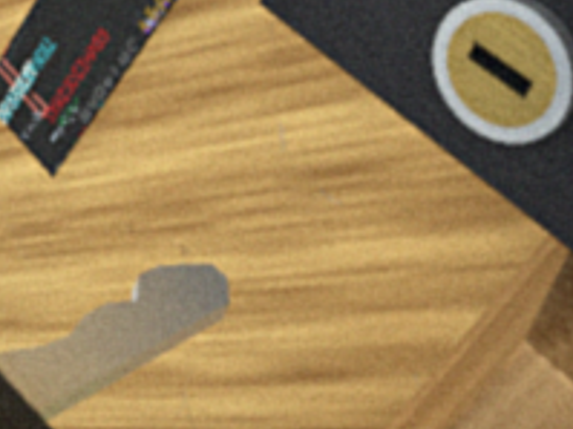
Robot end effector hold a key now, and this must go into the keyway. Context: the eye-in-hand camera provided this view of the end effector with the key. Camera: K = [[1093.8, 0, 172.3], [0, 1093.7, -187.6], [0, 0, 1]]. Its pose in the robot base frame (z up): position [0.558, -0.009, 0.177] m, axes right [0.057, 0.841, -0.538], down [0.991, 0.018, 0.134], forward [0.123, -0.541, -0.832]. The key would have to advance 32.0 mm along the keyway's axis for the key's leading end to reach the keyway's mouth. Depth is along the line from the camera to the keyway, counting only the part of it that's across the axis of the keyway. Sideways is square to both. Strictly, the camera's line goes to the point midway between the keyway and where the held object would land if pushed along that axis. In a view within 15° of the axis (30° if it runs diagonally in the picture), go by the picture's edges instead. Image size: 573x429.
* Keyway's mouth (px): (499, 69)
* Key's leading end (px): (216, 278)
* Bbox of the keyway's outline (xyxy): [466, 40, 534, 99]
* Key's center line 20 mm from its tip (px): (88, 345)
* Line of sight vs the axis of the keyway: 29°
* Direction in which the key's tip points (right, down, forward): [0.62, 0.02, 0.78]
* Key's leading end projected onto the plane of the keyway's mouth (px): (373, 184)
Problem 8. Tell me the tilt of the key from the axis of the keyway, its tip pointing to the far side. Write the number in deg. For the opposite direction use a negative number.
+5
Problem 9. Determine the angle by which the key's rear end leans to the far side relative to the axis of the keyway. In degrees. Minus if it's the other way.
-5
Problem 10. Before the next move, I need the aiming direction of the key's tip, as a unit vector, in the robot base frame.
[0.15, 0.10, -0.98]
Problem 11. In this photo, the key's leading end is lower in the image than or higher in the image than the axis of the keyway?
Lower
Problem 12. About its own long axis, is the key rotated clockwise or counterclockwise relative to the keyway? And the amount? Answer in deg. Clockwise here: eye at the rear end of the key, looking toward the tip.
6° counterclockwise
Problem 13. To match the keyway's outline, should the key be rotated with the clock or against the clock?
with
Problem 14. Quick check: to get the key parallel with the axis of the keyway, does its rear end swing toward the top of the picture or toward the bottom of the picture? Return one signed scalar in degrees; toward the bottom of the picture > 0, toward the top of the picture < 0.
+2
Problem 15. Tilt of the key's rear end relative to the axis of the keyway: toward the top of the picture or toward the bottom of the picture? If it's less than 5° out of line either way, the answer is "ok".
ok
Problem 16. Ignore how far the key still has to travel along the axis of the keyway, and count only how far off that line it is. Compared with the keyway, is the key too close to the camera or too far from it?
Too far
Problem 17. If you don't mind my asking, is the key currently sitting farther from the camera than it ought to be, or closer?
farther
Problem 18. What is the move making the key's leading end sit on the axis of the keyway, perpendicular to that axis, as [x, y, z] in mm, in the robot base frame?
[-18.3, 16.9, 1.2]
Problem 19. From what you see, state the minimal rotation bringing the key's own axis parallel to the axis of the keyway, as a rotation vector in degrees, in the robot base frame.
[3, 5, 1]
